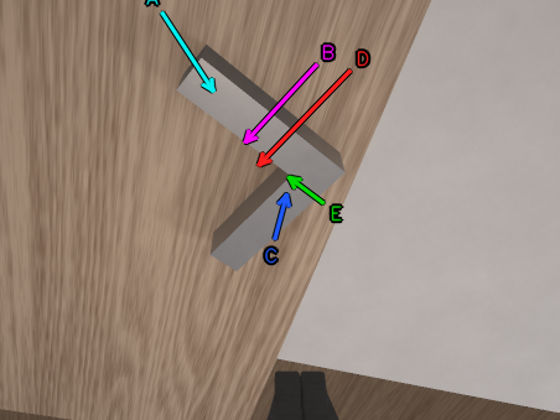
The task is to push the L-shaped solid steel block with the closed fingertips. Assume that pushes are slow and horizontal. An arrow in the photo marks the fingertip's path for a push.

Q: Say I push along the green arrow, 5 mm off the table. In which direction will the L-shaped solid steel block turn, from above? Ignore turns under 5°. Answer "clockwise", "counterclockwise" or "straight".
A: straight

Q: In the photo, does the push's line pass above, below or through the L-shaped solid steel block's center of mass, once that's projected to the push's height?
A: Through it

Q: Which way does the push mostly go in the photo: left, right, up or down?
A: left

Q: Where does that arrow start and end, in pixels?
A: From (322, 202) to (289, 177)
